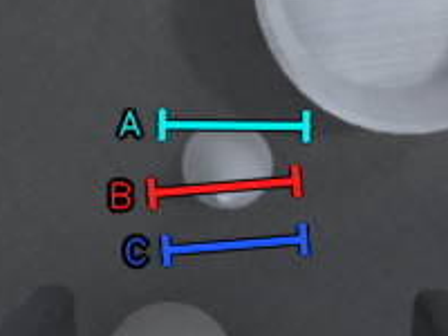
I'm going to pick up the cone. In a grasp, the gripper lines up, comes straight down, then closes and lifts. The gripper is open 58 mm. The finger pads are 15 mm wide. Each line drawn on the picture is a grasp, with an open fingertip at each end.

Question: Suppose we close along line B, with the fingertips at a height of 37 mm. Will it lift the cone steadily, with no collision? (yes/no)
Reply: yes
